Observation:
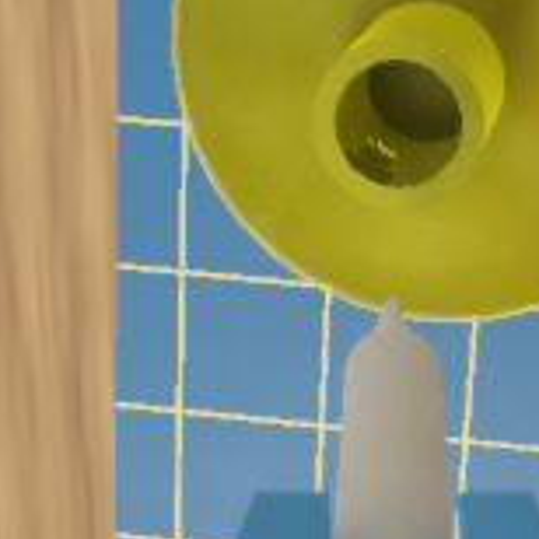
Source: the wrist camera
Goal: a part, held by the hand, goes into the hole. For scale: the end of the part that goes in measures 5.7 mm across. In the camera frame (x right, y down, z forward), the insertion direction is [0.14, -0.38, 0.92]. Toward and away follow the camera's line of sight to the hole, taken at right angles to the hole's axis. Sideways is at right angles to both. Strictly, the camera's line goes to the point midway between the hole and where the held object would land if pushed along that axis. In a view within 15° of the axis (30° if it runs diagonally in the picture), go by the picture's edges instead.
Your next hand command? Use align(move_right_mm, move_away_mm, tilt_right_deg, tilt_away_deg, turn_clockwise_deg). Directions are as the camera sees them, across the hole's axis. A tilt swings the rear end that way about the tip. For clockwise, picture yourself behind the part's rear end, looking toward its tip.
align(-8.1, -14.3, -7, 5, 0)
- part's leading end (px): (392, 301)
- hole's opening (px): (398, 124)
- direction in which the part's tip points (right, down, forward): [0.00, -0.37, 0.93]

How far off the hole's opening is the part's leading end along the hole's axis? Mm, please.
Unclear from nearly end-on: probably 0 to 19 mm. A look from the side would settle it.
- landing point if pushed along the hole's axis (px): (401, 282)
